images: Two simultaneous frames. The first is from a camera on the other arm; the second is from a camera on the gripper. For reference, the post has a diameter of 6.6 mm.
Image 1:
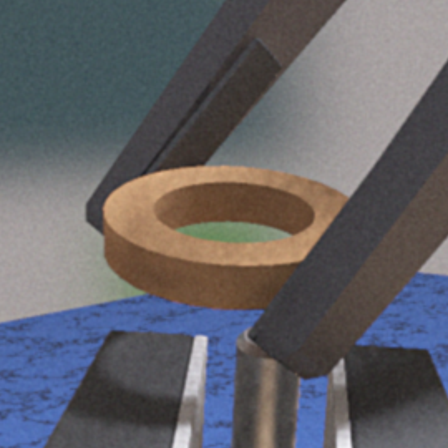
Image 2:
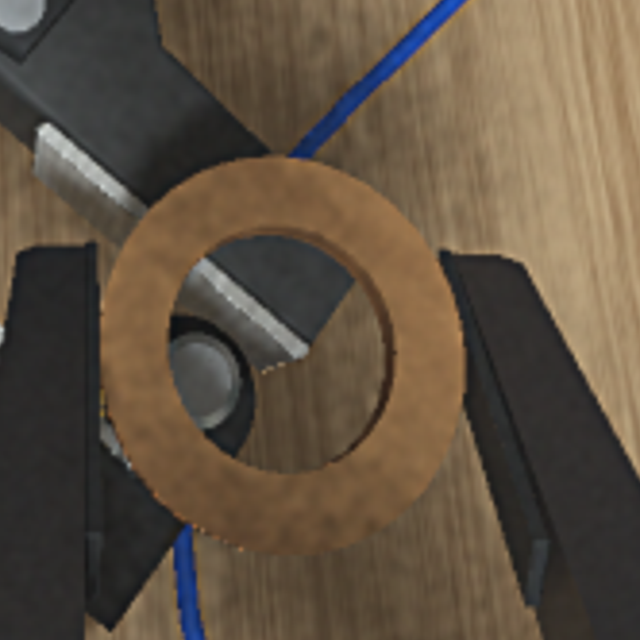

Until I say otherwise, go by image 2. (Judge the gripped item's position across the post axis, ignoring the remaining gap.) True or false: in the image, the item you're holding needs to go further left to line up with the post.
True
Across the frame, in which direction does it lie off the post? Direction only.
right
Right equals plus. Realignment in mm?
-4.9 mm
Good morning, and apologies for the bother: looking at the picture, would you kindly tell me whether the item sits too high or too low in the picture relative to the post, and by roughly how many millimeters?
Too high, by 1.4 mm
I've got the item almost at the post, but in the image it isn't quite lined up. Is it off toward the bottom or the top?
top
